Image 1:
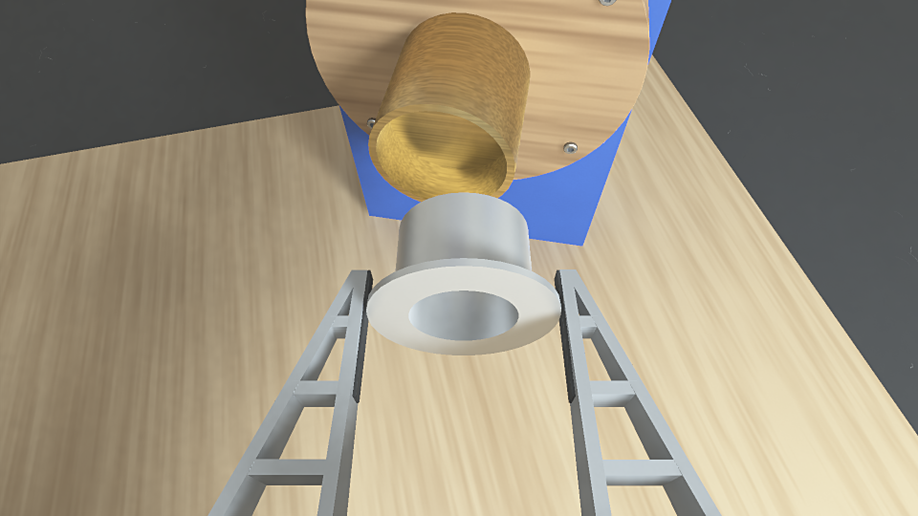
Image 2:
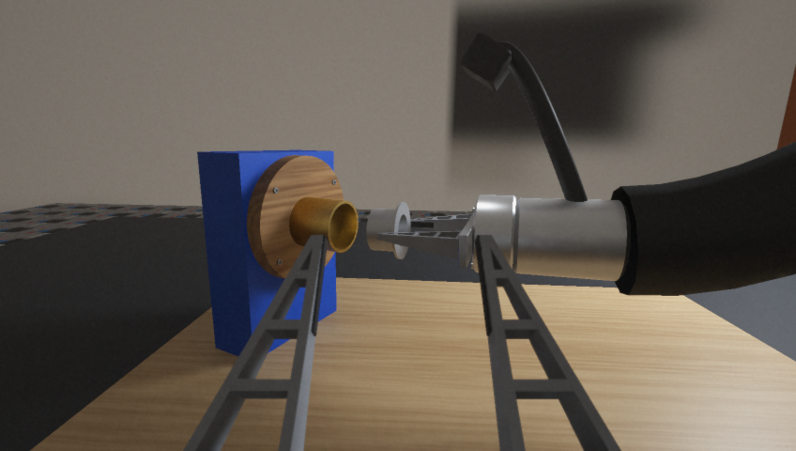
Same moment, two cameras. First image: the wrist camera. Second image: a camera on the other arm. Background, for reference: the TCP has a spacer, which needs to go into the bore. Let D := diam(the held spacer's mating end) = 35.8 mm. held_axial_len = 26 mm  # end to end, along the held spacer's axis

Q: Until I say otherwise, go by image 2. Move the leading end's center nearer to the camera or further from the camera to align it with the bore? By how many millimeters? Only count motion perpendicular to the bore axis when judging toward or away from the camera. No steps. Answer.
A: Nearer, 11.1 mm
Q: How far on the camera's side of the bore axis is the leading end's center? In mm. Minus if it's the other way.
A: -11.1
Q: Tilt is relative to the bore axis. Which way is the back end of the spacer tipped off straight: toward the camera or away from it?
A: The back end is tipped away from the camera.
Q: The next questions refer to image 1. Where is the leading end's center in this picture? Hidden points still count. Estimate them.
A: (463, 234)
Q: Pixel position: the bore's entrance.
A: (441, 162)
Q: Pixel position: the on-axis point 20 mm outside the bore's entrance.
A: (427, 215)
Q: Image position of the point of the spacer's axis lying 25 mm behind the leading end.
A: (463, 315)
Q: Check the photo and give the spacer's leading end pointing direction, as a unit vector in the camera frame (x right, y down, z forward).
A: [0.00, -0.83, 0.55]
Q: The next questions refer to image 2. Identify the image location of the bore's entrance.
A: (344, 226)
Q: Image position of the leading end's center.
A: (374, 229)
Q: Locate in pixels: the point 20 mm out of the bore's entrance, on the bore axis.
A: (363, 229)
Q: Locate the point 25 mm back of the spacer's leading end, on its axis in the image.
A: (402, 230)
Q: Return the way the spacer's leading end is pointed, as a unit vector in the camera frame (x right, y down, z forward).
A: [-0.95, -0.05, 0.29]
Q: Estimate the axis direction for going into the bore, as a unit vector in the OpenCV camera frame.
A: [-0.89, -0.11, 0.45]
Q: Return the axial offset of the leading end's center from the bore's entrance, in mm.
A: 23.7 mm
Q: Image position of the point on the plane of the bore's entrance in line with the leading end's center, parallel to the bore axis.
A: (351, 226)
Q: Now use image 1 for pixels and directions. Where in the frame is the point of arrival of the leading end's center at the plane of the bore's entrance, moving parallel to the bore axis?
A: (477, 170)
